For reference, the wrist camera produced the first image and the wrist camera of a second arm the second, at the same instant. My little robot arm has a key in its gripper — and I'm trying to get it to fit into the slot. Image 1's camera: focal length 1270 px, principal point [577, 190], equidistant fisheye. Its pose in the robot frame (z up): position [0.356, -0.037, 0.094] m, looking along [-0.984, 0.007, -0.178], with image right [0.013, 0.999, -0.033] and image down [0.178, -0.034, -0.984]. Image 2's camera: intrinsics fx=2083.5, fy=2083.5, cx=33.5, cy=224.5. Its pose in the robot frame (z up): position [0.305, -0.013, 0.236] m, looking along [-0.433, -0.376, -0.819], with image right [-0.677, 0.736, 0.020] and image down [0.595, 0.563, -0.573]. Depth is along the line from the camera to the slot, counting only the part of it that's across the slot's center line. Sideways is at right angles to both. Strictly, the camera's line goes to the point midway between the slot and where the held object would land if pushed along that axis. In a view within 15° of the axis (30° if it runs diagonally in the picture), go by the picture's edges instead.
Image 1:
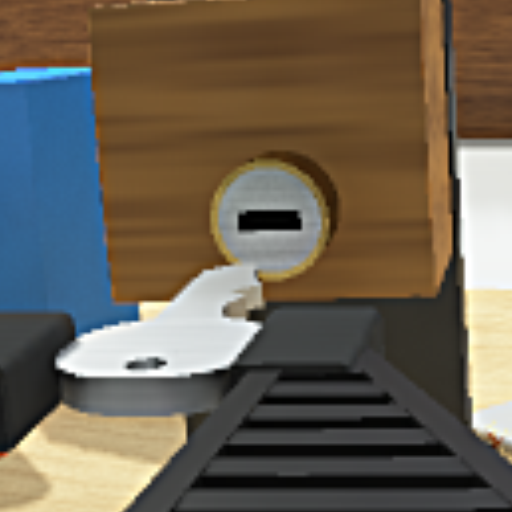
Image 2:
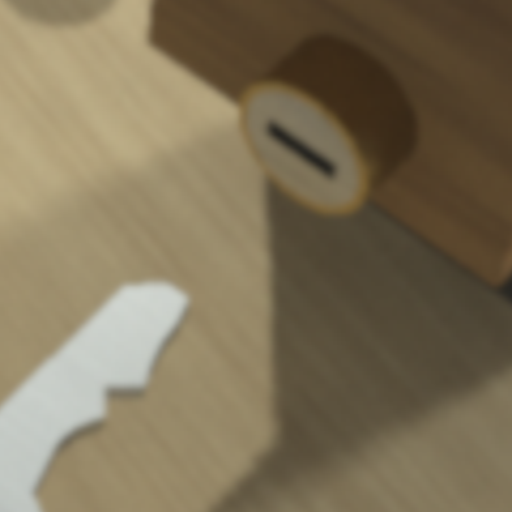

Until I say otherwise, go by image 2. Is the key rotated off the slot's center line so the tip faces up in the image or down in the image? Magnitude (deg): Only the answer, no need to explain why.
Up, 1°
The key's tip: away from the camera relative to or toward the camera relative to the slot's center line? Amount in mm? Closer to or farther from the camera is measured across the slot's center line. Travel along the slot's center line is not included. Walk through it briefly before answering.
Image 2: tip at [177, 298], slot at [301, 149]
Image 1: tip at [245, 274], slot at [269, 220]
Let g be the gap along the axis, d the offset away from image 2's camera, and s the offset downward in image 2
s ≈ 2.5 mm
In image 2 it looks 19.5 mm out along the axis: 0.84 g + 0.54 d = 19.5
In image 1 it looks 6.7 mm out along the axis: 0.3 g + 0.82 d - 0.49 s = 6.7
Solving: g = 22.2 mm, d = 1.5 mm
Final answer: Away, 1.5 mm
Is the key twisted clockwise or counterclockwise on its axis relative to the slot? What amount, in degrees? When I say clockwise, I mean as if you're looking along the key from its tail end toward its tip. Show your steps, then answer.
Across its tip, its midline runs from [167, 291] to [187, 305]
Matched to the slot, that would run from [167, 291] to [187, 305]
So it's rolled about 0°
Final answer: 0°
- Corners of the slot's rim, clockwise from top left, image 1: [237, 211], [300, 209], [301, 229], [238, 231]
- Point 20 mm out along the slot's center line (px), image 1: [233, 252]
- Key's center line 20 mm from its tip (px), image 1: [206, 317]
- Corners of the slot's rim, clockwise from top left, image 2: [269, 117], [337, 165], [333, 181], [266, 134]
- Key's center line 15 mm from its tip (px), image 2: [82, 393]
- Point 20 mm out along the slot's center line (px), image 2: [179, 263]
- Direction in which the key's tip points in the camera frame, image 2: [0.65, -0.61, 0.45]
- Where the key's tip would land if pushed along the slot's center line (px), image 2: [311, 171]
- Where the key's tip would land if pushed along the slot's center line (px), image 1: [282, 236]
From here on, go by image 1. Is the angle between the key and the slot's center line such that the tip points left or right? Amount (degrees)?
Left, 2°
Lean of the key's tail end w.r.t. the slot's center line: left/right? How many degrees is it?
Right, 2°
